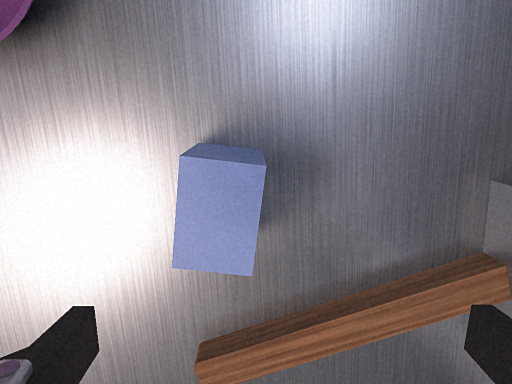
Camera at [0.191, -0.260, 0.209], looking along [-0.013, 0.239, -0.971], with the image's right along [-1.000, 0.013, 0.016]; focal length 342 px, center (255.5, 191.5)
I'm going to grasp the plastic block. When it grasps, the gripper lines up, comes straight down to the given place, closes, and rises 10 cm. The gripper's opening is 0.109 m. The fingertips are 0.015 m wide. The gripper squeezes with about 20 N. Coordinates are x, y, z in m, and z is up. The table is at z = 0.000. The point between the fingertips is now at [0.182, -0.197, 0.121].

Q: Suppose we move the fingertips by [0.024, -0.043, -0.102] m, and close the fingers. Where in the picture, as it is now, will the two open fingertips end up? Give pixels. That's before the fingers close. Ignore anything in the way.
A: [125, 144] and [322, 145]

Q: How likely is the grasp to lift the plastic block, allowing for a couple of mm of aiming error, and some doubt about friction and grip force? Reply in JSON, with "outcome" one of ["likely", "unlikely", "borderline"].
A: {"outcome": "likely"}

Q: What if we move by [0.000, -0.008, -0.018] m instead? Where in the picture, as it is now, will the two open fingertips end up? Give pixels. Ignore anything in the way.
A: [117, 275] and [437, 274]

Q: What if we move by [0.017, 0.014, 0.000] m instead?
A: [46, 371] and [406, 368]

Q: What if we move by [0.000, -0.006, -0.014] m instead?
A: [113, 286] and [444, 285]

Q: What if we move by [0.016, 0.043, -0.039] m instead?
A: [111, 361] and [362, 359]
